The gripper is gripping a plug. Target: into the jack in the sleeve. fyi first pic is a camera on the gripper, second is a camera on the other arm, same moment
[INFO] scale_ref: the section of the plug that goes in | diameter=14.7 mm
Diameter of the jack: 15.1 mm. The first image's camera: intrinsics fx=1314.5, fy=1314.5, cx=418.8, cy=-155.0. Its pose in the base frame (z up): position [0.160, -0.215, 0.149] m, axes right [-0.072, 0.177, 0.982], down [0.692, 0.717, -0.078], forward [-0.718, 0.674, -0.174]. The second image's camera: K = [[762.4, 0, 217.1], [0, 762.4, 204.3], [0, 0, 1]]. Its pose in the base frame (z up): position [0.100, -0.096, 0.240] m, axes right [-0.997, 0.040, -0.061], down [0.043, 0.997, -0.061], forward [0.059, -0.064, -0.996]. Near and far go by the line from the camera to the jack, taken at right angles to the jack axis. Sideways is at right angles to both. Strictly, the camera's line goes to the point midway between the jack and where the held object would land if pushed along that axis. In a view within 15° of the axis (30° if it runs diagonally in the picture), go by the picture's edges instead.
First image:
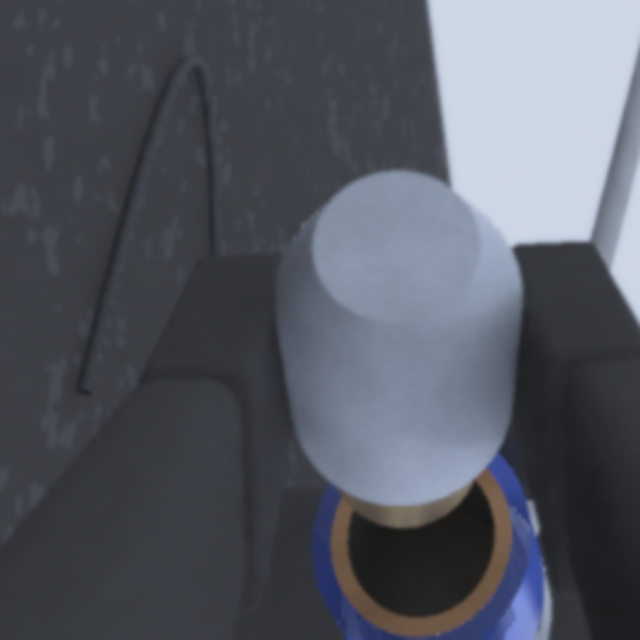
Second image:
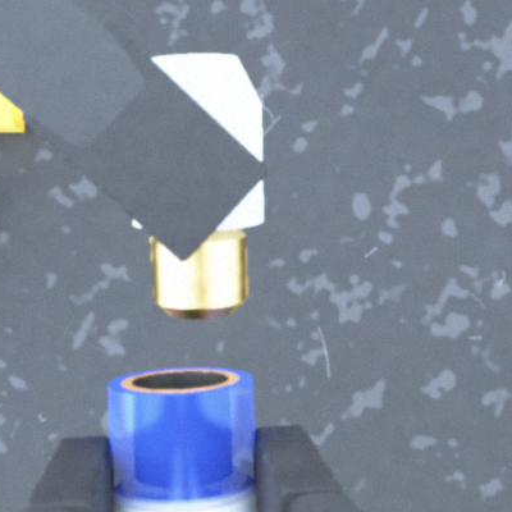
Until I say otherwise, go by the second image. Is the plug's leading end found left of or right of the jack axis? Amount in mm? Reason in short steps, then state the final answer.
Tip at (200, 311), jack at (180, 380)
Gap along the axis ≈ 10.5 mm
Pushed straight in, it lands at (203, 379)
Its miss has a component of 23.0 px right
Scale that way ≈ 6.48 px/mm
Offset = 23.0 / 6.48 = 3.5 mm
Final answer: right, 3.5 mm

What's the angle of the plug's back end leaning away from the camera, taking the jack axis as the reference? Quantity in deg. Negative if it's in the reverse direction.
-8

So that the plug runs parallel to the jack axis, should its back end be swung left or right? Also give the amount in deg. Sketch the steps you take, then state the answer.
Tip at (200, 311)
30 mm back along its center line: (195, 116)
If it were straight, that would be at (193, 118)
The difference has a component of 1.8 px right
At about 6.51 px/mm, that's 1.8 / 6.51 = 0.3 mm
Its back end leans asin(0.3 / 30) = 1° that way, so its tip points left
Final answer: left, 1 deg
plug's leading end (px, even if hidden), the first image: (403, 455)
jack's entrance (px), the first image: (420, 534)
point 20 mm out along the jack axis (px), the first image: (387, 453)
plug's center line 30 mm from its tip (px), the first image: (398, 299)
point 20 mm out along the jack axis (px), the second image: (175, 250)
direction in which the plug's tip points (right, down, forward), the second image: [0.03, 0.99, 0.11]
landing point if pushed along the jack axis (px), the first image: (420, 497)

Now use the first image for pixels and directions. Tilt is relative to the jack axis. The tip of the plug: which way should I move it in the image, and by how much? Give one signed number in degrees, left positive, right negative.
-8°

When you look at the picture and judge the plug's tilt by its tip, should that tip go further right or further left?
The tip should go further right.

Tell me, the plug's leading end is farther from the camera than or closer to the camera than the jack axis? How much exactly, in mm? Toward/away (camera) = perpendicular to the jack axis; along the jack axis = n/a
farther, 3.3 mm
